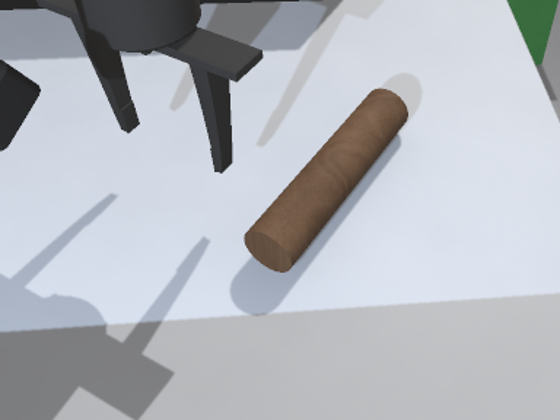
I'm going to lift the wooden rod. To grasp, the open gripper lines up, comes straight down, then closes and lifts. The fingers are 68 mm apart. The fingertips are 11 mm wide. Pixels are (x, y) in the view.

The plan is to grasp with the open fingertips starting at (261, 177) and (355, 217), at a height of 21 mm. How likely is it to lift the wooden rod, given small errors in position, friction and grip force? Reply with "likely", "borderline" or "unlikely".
borderline
